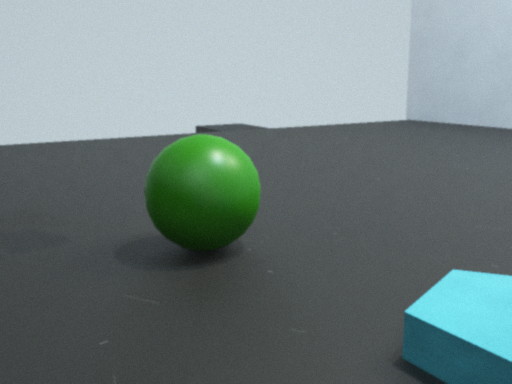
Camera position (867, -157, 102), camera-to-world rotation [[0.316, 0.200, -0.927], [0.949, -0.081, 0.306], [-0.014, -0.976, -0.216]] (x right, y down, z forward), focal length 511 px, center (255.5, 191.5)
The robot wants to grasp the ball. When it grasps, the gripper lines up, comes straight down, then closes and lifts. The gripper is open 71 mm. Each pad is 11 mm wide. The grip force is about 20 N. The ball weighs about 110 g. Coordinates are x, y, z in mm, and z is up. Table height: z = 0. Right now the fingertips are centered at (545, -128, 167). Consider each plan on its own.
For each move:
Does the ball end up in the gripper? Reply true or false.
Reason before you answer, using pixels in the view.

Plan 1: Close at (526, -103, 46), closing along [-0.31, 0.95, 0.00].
Open fingertips: (122, 172) and (217, 160)
Their height above the table: 46 mm
Way in: clear.
Between the pads: nothing. They close 3 mm to the side of it.
Answer: false

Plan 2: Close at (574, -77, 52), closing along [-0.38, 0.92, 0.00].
Open fingertips: (180, 172) and (273, 158)
Their height above the table: 52 mm
Way in: a finger hits the ball at (174, 161).
Answer: false
